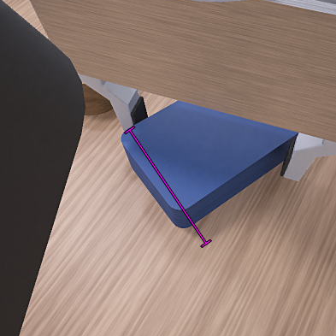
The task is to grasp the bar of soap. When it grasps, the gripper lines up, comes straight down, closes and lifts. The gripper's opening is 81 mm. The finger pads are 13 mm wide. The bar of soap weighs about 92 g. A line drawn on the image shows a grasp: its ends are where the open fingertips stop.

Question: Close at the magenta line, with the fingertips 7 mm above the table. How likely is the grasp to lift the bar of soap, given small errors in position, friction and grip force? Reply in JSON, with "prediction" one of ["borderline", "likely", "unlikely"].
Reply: {"prediction": "likely"}
